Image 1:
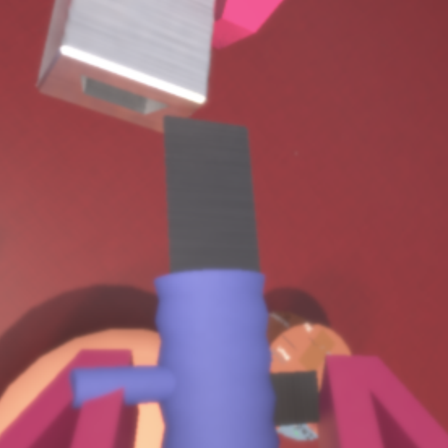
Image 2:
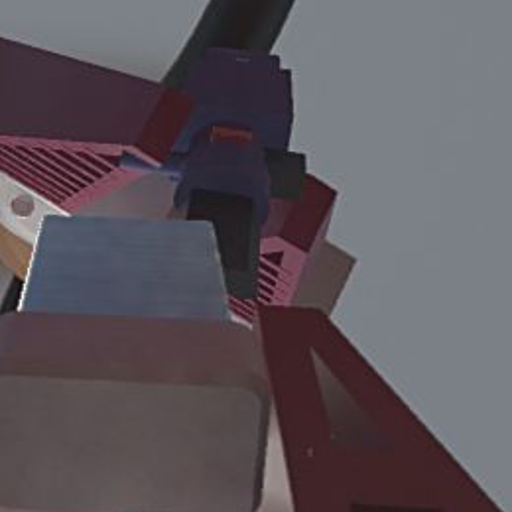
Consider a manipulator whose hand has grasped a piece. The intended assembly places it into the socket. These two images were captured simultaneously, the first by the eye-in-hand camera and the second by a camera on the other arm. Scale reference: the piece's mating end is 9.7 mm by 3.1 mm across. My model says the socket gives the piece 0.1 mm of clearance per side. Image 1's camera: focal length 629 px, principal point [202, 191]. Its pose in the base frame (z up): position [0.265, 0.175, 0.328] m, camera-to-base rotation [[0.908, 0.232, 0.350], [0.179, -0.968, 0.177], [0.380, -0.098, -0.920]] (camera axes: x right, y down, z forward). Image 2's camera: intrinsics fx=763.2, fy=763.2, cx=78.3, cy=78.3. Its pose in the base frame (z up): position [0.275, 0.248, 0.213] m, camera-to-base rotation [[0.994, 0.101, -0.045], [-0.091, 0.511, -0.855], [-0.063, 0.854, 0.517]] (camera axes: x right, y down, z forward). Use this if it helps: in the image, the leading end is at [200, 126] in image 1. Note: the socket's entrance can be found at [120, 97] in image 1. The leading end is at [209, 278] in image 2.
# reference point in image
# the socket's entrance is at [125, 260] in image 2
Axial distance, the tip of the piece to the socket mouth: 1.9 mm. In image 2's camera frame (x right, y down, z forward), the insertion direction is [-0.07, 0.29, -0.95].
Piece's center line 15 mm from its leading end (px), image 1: [209, 266]
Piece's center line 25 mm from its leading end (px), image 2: [225, 173]
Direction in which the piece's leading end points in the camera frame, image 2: [-0.24, 0.29, -0.93]
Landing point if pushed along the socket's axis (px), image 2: [211, 289]
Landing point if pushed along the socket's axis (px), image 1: [201, 111]
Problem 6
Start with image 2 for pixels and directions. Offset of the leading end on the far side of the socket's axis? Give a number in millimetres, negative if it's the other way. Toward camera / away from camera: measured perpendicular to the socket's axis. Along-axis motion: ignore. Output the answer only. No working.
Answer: 3.6
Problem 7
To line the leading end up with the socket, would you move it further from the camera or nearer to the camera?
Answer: Nearer
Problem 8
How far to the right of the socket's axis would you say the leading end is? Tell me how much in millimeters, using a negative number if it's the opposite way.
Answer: 7.9
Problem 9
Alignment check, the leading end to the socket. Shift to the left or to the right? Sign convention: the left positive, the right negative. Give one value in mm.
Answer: 7.9
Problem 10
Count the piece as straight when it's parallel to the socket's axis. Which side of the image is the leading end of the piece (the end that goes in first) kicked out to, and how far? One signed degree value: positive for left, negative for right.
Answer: 10°
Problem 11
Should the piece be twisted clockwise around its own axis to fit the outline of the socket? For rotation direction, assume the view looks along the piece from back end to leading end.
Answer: Yes
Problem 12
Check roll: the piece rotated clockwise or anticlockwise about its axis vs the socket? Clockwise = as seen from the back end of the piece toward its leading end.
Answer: Anticlockwise
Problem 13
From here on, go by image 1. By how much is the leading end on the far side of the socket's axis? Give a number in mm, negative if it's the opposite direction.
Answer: 0.5
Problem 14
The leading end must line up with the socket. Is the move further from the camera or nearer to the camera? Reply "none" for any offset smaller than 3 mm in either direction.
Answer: none
